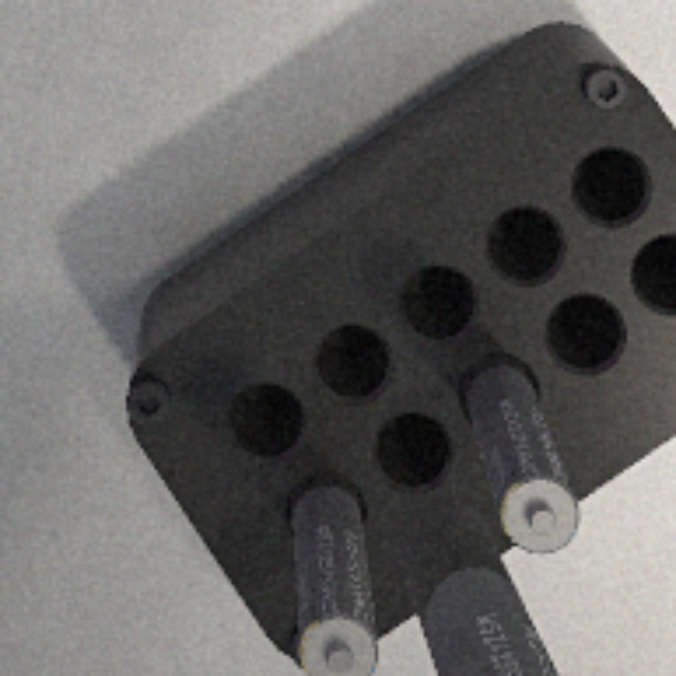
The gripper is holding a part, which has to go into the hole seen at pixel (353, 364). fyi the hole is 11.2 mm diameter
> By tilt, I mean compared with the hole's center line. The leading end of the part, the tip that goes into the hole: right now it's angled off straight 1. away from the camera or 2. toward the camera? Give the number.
1
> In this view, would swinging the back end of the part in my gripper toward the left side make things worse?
No
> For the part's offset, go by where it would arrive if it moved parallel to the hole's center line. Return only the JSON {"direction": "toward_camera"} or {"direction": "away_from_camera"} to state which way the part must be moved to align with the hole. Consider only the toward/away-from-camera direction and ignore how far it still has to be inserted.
{"direction": "away_from_camera"}
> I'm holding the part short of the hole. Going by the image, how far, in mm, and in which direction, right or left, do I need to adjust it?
7.4 mm, left
